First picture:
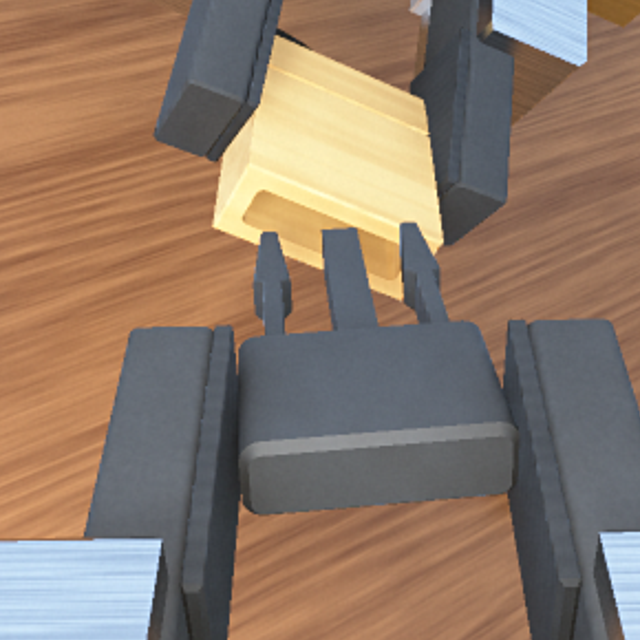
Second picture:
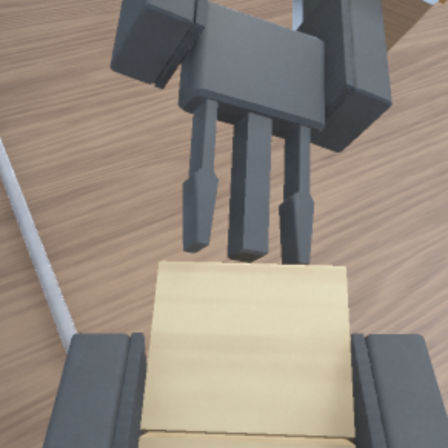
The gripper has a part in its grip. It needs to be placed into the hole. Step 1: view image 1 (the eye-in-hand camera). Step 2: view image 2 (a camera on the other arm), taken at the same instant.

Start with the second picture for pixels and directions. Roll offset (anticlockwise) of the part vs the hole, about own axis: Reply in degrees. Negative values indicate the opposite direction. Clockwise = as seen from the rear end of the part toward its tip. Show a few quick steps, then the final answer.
Across its tip, its midline runs from (189, 246) to (301, 268)
Matched to the hole, that would run from (184, 255) to (310, 260)
So it's rolled about 28° anticlockwise
Answer: 28
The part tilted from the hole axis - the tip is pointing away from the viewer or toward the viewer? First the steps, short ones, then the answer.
Tip at (247, 257)
30 mm back along its center line: (252, 109)
If it were straight, that would be at (251, 126)
The difference has a component of 20.0 px toward the viewer
At about 3.24 px/mm, that's 20.0 / 3.24 = 6.2 mm
Its rear end leans asin(6.2 / 30) = 12° that way, so its tip points away from the viewer
Answer: away
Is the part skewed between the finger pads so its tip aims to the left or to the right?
right
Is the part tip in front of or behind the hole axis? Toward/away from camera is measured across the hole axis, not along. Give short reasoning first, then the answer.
The second picture: tip at (247, 257), hole at (252, 280)
The first picture: tip at (339, 246), hole at (328, 236)
Let g be the gap along the axis, d the offset away from the second picture's camera, and s the offset to the right in the second picture
s ≈ -1.0 mm
In the second picture it looks 3.9 mm out along the axis: 0.89 g - 0.46 d = 3.9
In the first picture it looks 1.4 mm out along the axis: 0.63 g + 0.7 d - 0.33 s = 1.4
Solving: g = 3.5 mm, d = -1.6 mm
Answer: in front
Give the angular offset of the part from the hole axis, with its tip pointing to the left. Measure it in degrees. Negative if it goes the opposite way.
0
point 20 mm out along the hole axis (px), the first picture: (327, 332)
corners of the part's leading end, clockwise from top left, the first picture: (259, 232), (416, 221), (417, 260), (262, 271)
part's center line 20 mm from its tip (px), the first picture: (353, 322)
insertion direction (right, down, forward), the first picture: [0.01, -0.52, 0.85]
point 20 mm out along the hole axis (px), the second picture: (254, 187)
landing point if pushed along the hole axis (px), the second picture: (246, 275)
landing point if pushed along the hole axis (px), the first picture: (339, 230)
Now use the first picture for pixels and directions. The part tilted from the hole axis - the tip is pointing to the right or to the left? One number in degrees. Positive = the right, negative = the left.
-5
